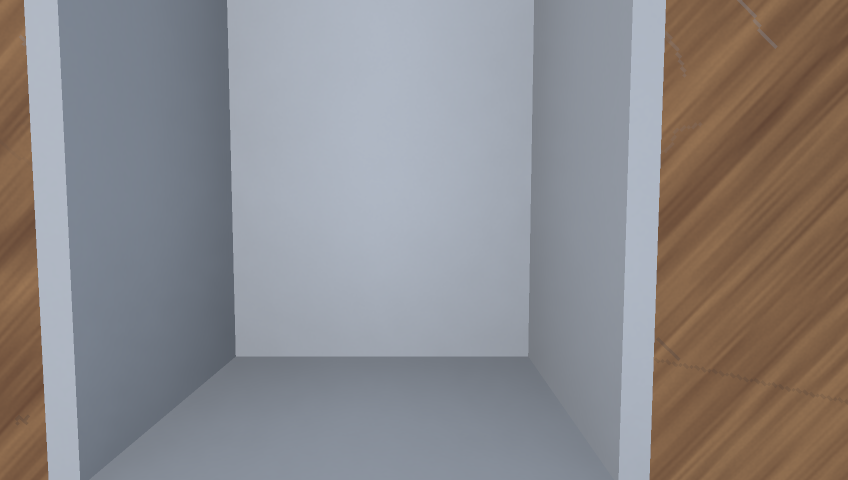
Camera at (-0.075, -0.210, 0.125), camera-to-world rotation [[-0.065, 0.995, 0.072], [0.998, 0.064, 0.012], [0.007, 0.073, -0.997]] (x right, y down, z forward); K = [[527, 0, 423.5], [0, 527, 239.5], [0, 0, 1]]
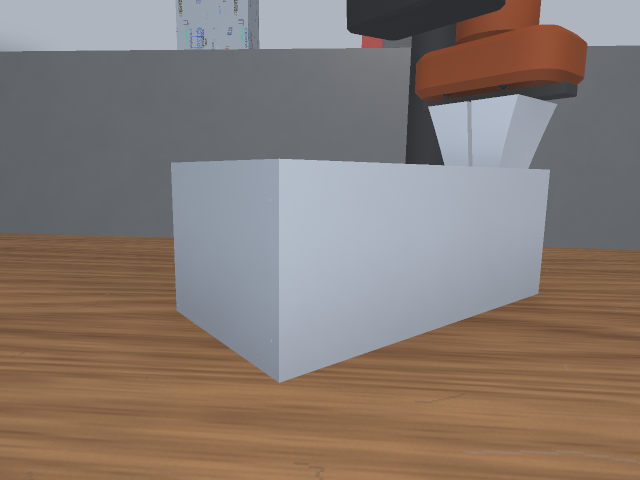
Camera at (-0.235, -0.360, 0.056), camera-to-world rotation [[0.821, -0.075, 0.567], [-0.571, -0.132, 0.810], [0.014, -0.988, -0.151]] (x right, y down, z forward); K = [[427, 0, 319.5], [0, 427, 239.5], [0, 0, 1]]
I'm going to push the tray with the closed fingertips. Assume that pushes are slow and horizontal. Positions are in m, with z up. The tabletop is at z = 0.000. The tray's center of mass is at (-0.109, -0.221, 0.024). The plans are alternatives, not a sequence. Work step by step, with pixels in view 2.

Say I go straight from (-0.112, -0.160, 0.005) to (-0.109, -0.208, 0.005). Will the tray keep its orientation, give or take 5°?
Center of mass: (375, 249)
Path: (295, 265) to (354, 283)
The line of the push goes through the center of mass.
That leaves almost no lever to turn it.
Answer: Yes.

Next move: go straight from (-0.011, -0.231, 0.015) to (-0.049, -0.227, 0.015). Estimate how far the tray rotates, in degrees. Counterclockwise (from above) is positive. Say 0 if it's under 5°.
Center of mass: (375, 249)
Path: (518, 251) to (469, 256)
Looking along the push, its line passes 0.001 m right of the center of mass.
That leaves almost no lever to turn it.
Answer: 0
